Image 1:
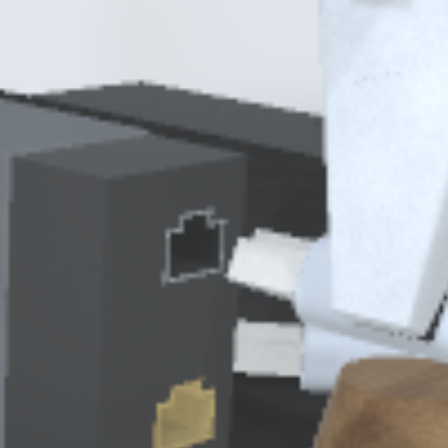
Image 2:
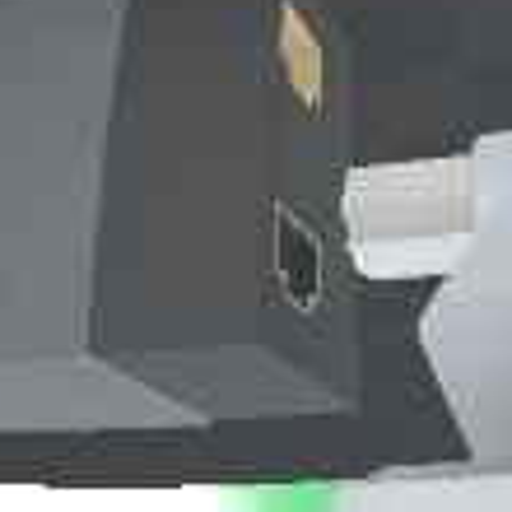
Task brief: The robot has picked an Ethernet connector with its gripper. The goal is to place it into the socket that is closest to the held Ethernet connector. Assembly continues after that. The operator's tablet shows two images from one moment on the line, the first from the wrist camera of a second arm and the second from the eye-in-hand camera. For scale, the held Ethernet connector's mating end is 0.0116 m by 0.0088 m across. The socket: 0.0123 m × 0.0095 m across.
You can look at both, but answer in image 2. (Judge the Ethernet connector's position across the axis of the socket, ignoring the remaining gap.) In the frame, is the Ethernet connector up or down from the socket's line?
It's up from the line in the frame.

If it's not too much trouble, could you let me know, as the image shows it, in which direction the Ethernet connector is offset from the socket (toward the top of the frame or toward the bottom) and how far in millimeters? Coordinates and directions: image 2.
Toward the top of the frame, 2.6 mm

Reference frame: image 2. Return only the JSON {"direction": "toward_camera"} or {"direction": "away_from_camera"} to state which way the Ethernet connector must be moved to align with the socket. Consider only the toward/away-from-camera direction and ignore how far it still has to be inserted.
{"direction": "away_from_camera"}
